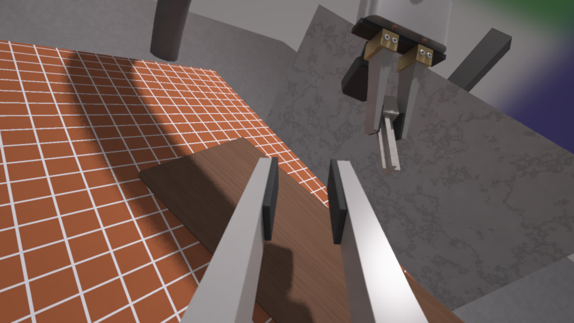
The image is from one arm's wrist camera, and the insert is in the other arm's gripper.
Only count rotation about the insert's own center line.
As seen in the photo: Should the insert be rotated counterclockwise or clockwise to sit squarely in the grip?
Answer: Clockwise
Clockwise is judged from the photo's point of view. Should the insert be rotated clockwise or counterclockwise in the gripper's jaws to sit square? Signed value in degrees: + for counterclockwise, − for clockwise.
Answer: -14
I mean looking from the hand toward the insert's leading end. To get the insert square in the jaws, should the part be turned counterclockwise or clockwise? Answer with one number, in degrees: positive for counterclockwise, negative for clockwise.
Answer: 14
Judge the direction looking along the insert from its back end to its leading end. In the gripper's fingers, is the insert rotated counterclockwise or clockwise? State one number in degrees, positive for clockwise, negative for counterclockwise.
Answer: 14
